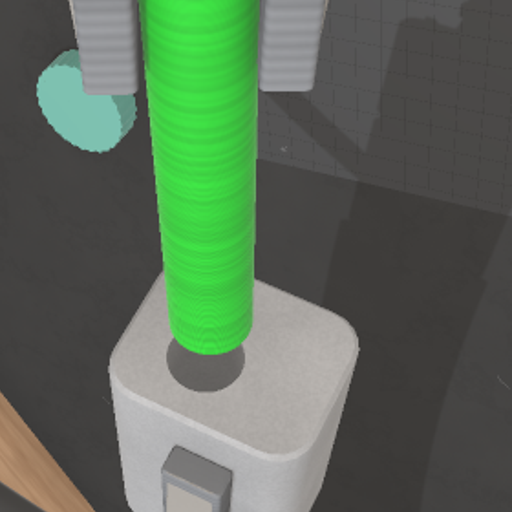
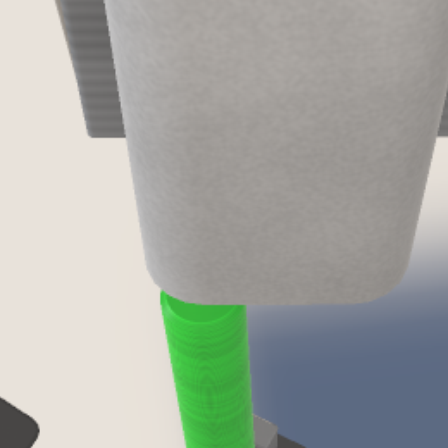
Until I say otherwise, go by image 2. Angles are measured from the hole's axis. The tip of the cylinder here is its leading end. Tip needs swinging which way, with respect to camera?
Toward the camera.
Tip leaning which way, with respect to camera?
Away from the camera.
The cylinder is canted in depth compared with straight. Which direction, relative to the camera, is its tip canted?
Away from the camera
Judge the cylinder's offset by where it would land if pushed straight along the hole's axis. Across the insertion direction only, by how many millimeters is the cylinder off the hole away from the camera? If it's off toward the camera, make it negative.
+5.1 mm
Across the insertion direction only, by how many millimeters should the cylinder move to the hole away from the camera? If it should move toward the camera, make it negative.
-5.1 mm
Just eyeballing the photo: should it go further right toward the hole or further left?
It should go further right.
